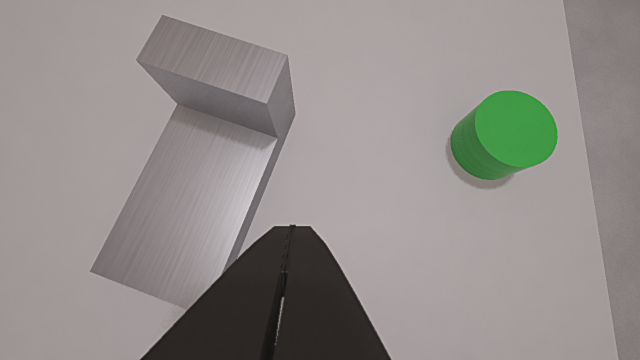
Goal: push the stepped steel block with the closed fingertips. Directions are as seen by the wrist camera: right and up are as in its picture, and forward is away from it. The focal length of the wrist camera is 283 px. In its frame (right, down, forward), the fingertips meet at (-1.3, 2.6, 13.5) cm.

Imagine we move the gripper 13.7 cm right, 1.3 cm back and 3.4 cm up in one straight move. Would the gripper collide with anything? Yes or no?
No
